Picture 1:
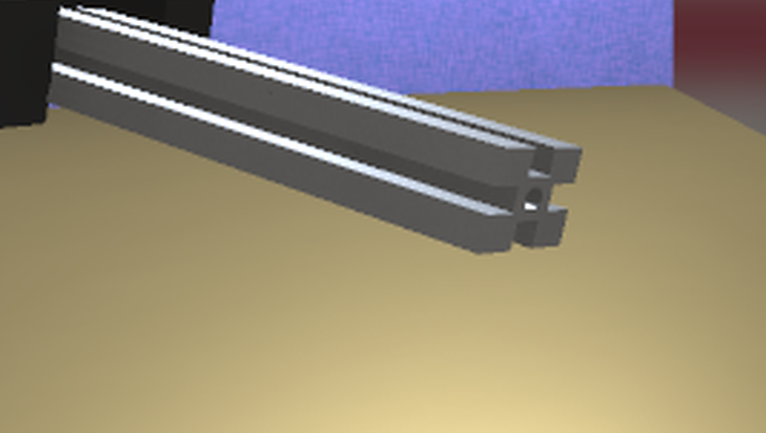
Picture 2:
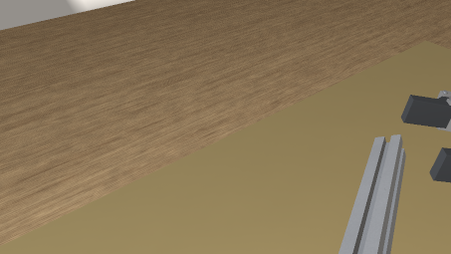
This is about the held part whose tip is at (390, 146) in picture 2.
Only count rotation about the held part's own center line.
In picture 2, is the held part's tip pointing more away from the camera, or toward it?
Away
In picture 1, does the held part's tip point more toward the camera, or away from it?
Toward
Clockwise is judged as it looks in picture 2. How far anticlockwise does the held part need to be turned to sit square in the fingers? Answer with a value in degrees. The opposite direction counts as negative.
-9
